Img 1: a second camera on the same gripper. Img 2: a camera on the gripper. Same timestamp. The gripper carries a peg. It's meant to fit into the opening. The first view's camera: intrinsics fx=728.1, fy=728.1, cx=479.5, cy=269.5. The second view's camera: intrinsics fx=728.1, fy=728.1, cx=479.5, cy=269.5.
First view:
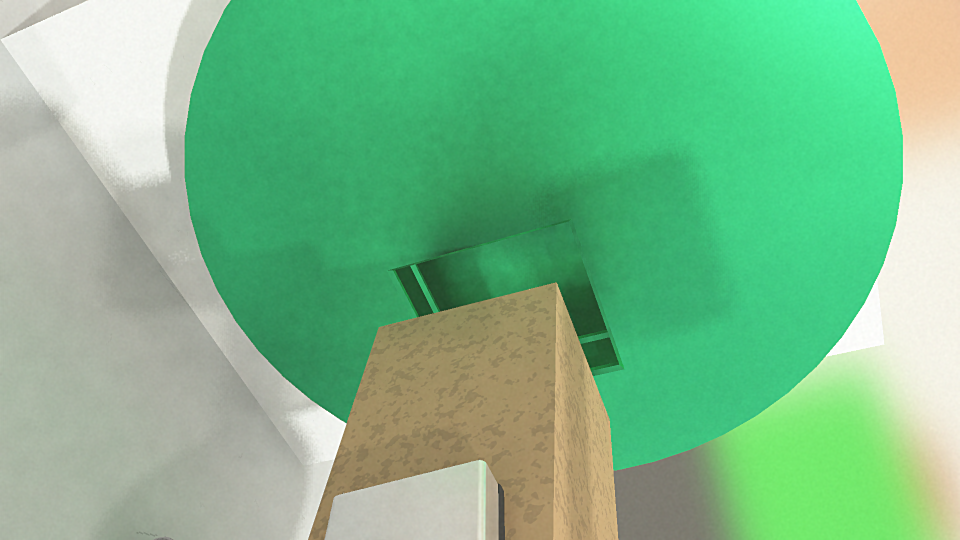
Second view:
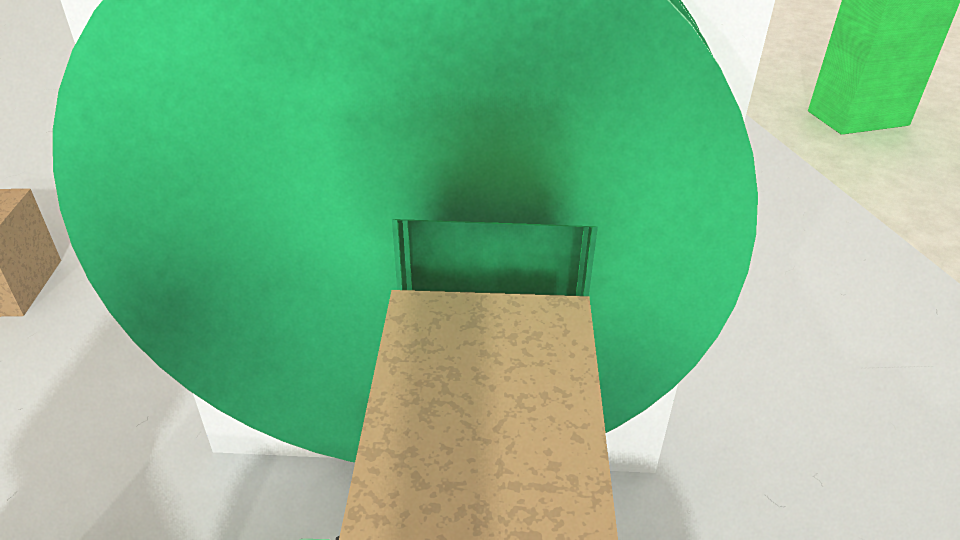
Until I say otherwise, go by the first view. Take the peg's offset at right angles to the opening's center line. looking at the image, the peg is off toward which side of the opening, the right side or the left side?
the left side
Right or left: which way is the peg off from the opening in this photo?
It's off to the left.
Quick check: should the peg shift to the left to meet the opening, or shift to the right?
It should shift to the right.
